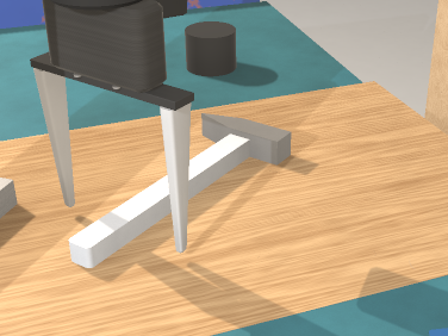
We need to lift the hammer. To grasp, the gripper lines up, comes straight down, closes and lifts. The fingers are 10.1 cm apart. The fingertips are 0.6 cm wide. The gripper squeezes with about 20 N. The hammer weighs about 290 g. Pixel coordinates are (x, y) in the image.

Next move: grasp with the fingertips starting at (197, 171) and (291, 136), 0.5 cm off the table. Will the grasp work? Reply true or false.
false
